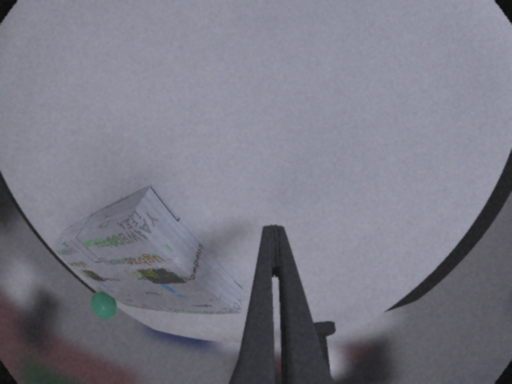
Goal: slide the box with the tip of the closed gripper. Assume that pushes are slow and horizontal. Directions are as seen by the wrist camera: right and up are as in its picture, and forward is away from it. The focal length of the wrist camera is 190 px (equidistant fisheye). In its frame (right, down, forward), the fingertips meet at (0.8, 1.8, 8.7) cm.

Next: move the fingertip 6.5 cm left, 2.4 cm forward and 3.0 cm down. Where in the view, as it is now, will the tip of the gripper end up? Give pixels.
(170, 264)

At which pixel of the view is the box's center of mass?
(130, 272)

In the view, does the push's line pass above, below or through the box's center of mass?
Through it

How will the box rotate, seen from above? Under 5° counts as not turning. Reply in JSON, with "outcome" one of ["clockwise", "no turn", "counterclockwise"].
{"outcome": "no turn"}
